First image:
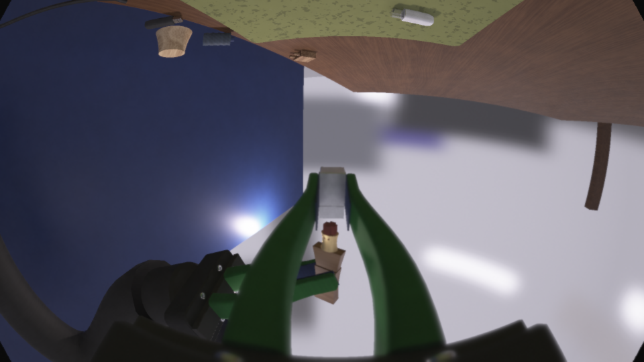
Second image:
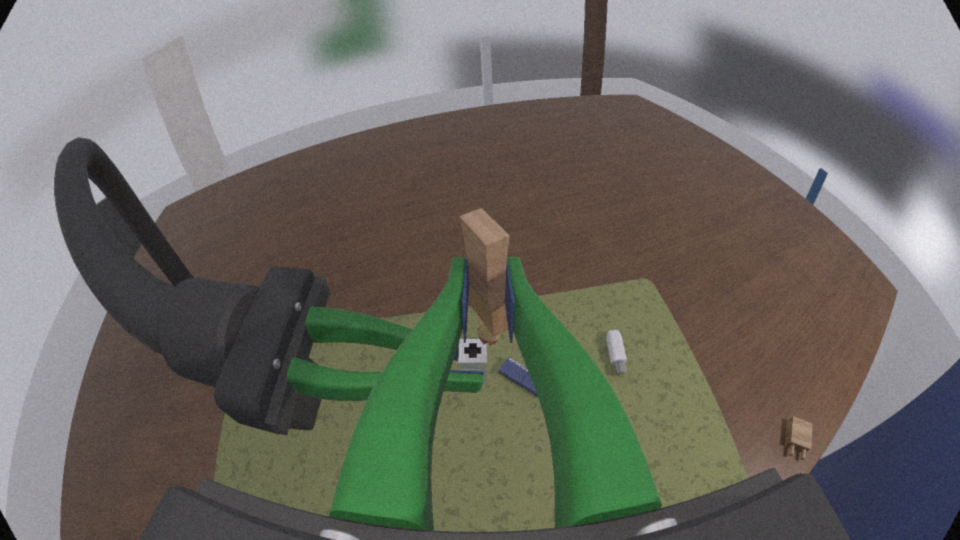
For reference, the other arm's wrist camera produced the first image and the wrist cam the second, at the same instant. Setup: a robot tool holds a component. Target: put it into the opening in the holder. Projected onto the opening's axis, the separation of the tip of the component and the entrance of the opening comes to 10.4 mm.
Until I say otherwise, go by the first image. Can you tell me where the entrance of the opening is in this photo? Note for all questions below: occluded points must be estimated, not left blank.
(331, 213)
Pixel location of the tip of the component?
(330, 224)
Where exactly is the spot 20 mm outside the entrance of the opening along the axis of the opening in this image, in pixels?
(330, 244)
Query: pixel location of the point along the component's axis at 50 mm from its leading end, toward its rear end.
(327, 287)
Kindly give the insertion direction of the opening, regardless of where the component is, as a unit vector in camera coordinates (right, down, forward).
[0.01, -0.96, -0.30]
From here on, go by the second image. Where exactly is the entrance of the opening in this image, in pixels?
(472, 350)
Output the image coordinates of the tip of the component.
(489, 338)
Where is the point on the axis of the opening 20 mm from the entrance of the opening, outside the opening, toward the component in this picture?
(470, 324)
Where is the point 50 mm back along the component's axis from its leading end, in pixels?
(484, 251)
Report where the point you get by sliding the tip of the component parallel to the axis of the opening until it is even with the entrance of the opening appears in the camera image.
(489, 350)
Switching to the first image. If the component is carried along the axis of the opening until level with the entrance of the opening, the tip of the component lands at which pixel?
(330, 207)
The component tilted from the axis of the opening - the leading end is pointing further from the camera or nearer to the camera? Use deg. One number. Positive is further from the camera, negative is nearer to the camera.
+2
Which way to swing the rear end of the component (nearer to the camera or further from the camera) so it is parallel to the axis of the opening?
further
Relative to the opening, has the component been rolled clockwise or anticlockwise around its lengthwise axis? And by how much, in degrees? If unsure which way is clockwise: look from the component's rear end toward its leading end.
anticlockwise, 30°
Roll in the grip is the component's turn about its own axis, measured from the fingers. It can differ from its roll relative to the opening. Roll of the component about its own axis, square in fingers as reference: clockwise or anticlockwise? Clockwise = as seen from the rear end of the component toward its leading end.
anticlockwise
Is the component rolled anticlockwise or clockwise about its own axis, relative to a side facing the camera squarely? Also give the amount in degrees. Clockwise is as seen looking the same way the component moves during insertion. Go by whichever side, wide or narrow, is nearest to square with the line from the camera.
Unclear from this view: somewhere between 1° clockwise and 34° anticlockwise. I'd look again from closer, or from another side.
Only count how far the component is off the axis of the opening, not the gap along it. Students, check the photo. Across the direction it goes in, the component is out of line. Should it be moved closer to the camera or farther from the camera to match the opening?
Closer
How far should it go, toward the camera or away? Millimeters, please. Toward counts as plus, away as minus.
+7.3 mm
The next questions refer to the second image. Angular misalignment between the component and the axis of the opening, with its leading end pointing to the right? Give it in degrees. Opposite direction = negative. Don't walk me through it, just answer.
+2
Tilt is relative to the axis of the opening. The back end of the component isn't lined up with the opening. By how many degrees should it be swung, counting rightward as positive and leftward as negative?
+2°
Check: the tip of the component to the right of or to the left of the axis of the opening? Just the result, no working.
right
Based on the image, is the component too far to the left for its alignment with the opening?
No
